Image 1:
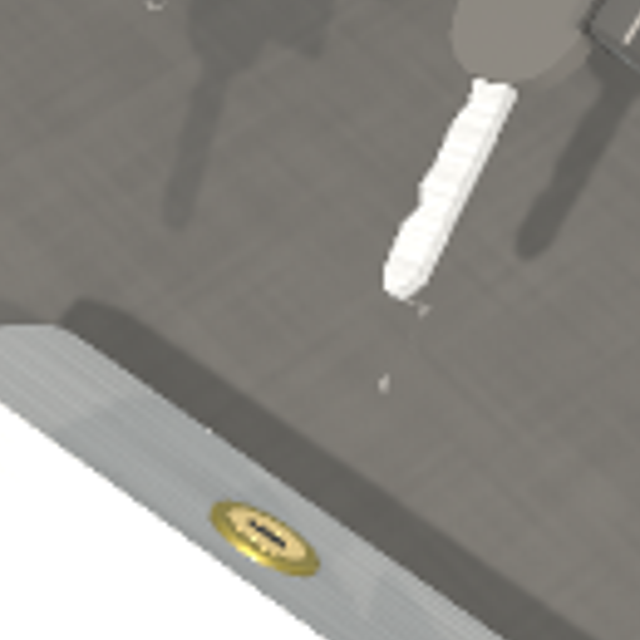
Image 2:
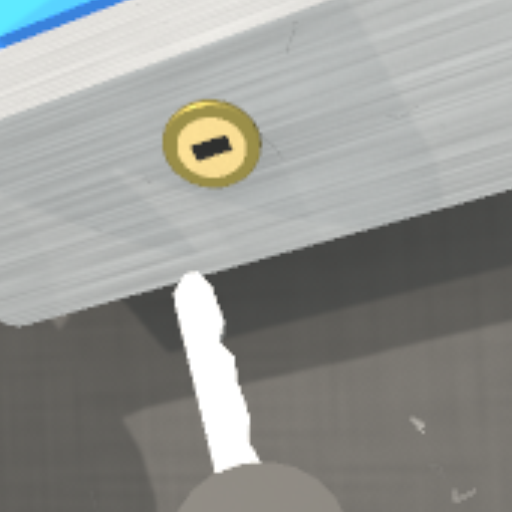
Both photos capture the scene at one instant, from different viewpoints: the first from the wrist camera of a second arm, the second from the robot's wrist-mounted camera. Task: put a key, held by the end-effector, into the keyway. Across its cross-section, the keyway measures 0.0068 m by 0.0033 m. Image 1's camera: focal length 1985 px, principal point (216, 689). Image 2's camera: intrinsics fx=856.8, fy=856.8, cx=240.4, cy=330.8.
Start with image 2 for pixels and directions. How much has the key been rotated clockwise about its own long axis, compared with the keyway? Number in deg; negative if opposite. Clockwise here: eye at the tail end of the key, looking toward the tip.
+20
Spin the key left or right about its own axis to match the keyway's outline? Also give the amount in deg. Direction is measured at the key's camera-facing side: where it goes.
Left, 20°
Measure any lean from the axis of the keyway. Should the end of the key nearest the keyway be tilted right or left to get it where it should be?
right
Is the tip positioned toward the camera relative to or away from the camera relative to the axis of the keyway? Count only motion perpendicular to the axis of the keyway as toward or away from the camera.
Toward
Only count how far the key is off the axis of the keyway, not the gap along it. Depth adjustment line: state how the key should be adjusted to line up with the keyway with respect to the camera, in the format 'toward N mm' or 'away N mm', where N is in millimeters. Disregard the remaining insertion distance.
away 3 mm
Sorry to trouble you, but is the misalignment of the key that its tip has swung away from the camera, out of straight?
No
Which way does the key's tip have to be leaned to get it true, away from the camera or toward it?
Away
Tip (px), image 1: (393, 294)
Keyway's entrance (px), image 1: (267, 533)
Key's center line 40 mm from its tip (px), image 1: (529, 14)
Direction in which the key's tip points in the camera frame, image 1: [-0.44, 0.90, 0.06]
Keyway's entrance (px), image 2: (211, 148)
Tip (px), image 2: (191, 278)
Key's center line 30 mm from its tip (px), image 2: (241, 473)
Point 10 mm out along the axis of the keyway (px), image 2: (208, 181)
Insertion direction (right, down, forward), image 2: [0.03, -0.70, 0.71]
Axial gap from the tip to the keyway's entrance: 38 mm
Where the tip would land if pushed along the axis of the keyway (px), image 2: (208, 132)
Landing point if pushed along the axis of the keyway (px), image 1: (254, 533)
